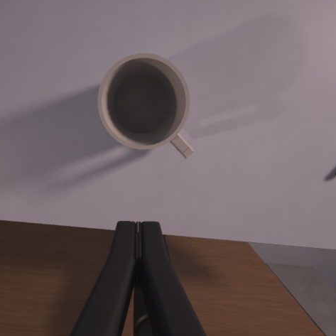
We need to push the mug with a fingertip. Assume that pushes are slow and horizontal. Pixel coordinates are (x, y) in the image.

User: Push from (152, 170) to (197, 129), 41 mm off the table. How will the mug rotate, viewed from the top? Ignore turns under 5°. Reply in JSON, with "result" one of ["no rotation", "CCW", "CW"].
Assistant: {"result": "CCW"}
